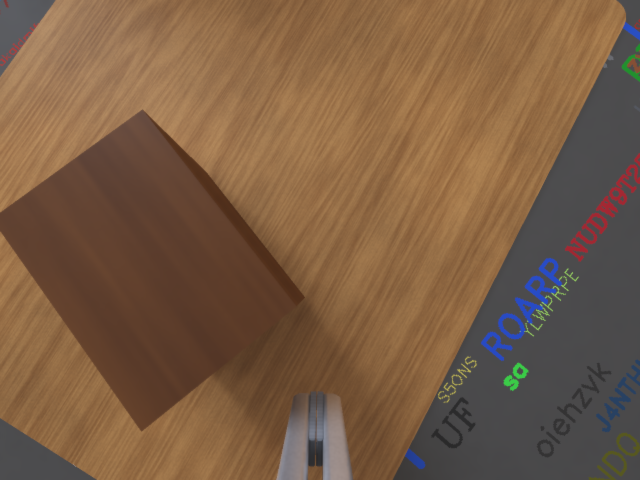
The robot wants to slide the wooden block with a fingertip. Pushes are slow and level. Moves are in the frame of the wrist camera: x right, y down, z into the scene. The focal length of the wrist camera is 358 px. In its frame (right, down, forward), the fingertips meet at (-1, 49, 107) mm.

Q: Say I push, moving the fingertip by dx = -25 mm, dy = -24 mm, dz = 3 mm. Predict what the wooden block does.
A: It slides along with almost no turn.
